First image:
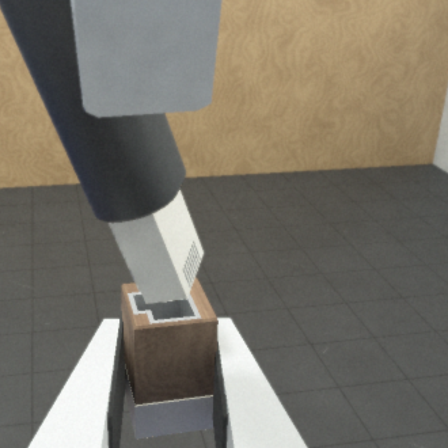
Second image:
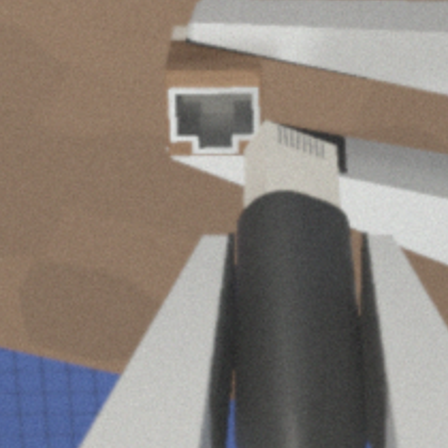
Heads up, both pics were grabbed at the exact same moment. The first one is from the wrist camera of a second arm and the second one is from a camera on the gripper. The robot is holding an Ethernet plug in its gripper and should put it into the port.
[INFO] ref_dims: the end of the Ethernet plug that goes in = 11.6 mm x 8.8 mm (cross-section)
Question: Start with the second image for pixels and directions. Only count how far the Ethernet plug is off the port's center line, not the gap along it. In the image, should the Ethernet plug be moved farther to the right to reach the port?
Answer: No
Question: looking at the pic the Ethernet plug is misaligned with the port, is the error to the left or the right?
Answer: to the right
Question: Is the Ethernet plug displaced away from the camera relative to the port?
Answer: Yes
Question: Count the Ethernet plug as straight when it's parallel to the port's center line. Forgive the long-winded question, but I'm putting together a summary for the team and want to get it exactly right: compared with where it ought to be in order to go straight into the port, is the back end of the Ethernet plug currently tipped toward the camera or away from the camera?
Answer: Away
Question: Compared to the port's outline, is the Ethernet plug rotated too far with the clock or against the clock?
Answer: with
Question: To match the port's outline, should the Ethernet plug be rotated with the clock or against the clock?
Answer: against
